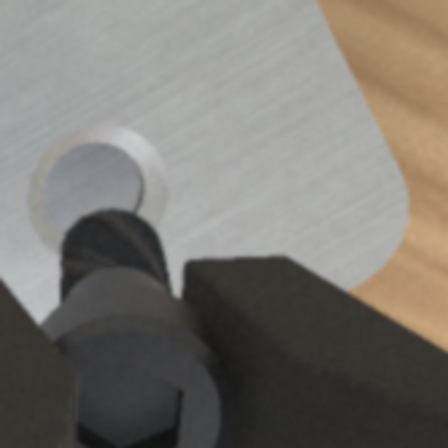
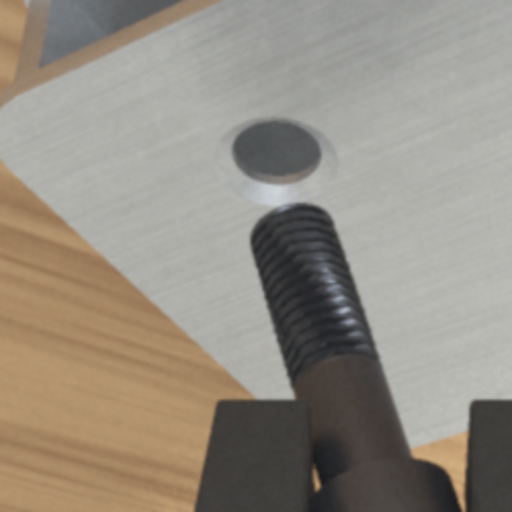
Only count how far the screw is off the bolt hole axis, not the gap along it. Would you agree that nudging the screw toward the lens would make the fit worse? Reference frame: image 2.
Yes

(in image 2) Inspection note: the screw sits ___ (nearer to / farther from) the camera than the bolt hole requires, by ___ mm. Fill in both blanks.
Nearer to, 2.4 mm

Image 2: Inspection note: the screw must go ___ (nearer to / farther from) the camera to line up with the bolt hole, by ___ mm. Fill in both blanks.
Farther from, 2.4 mm

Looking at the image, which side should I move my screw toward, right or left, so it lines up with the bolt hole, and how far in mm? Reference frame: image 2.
Left, 1.7 mm

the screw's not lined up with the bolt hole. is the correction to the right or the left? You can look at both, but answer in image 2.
to the left

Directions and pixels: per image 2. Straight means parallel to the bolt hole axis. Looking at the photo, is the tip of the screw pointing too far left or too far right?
It's pointing too far left.

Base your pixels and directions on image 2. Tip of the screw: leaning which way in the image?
Left

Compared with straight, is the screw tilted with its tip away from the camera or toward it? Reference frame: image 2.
It's tilted with its tip away from the camera.

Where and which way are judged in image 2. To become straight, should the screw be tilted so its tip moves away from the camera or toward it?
It should be tilted so its tip moves toward the camera.

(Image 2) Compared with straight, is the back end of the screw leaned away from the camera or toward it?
Toward the camera
